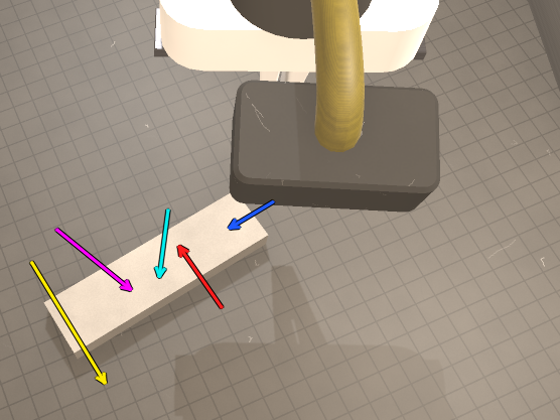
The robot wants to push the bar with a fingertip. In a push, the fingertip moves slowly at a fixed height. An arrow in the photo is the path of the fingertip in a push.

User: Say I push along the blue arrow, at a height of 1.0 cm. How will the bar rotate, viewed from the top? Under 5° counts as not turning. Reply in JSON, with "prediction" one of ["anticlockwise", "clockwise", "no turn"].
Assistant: {"prediction": "no turn"}
